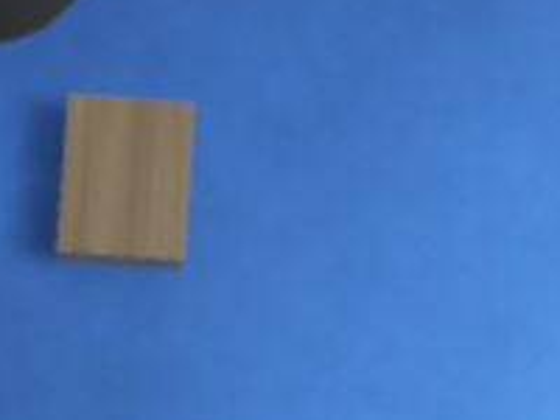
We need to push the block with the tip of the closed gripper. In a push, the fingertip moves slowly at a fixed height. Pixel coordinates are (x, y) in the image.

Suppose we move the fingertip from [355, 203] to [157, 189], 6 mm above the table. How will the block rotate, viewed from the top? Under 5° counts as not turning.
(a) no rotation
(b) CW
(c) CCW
a
